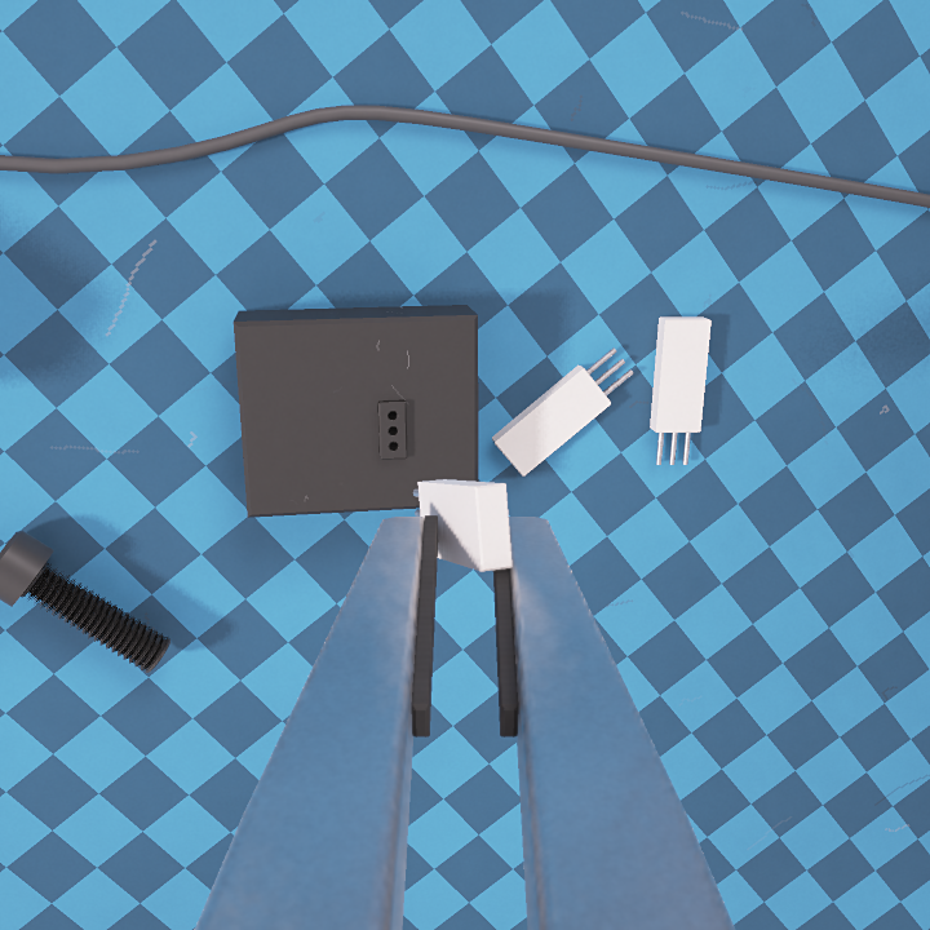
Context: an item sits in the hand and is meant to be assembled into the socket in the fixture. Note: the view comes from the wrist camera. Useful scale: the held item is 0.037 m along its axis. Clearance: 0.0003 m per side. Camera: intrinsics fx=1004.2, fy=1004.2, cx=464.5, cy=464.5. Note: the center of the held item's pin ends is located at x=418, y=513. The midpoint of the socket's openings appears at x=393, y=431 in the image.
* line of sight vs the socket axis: 15.3°
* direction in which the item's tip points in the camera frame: [-0.32, -0.01, 0.95]
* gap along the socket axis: 55 mm
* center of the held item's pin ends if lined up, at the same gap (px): x=418, y=512
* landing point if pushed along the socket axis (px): x=393, y=431

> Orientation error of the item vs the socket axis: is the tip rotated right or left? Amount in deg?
14.5° left

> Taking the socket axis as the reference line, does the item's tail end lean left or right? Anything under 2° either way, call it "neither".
right

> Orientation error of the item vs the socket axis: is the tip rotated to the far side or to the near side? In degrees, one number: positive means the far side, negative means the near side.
12.3

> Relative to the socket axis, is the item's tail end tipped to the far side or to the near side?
near side

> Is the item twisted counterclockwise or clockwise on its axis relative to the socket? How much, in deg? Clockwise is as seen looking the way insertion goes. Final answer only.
0.5° counterclockwise

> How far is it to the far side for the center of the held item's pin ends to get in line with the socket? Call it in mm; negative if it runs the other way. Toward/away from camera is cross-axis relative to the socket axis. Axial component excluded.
0

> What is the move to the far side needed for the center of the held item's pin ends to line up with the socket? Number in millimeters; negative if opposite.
0
